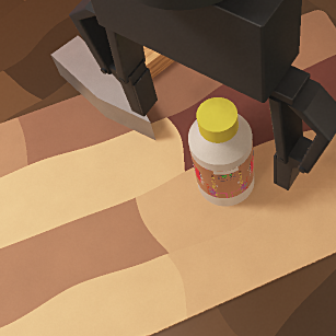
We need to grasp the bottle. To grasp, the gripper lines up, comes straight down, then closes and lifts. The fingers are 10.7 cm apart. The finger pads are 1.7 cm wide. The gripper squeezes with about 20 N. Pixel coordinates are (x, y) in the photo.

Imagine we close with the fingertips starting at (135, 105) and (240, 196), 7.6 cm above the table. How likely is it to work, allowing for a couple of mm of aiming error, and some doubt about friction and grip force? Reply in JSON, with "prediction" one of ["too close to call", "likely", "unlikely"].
{"prediction": "unlikely"}
